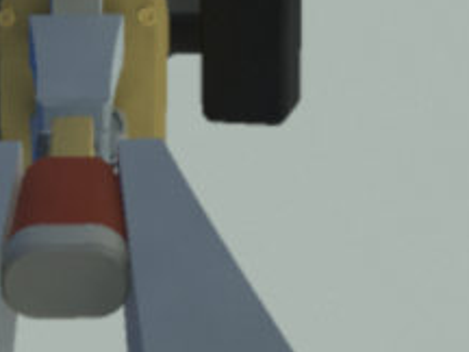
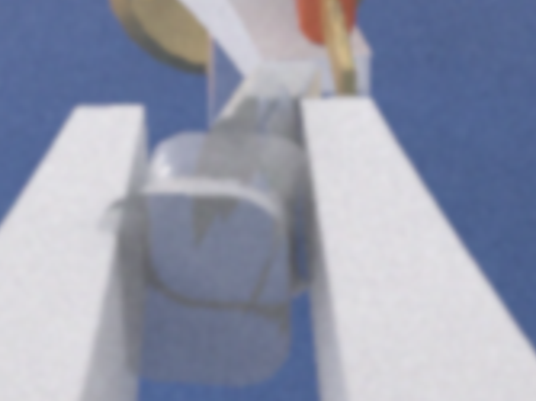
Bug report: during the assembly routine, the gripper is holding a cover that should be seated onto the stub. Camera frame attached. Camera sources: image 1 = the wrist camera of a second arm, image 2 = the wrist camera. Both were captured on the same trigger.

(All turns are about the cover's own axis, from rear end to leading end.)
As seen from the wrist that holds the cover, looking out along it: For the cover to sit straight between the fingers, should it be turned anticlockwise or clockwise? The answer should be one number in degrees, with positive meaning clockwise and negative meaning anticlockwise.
-1
